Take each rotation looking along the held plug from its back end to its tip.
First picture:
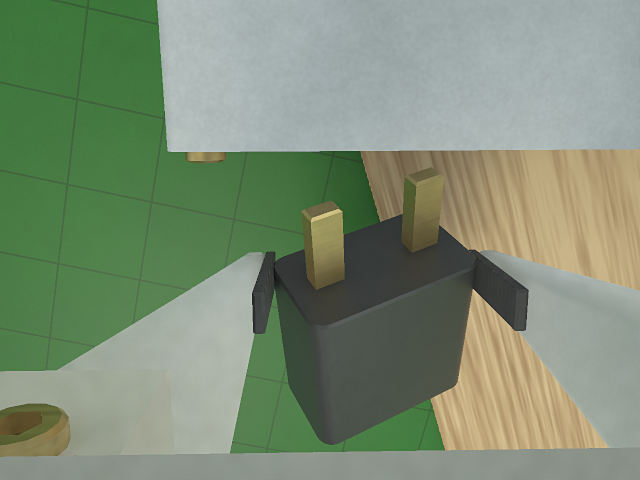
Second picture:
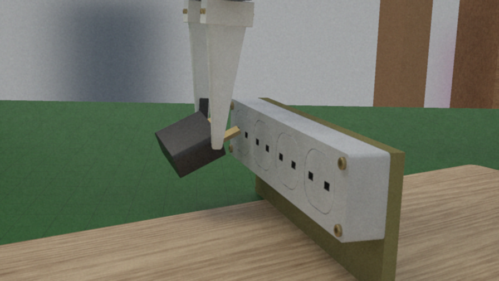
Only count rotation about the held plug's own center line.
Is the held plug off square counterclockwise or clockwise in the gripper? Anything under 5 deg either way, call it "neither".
Clockwise
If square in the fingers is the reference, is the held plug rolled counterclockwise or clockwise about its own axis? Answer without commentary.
Clockwise
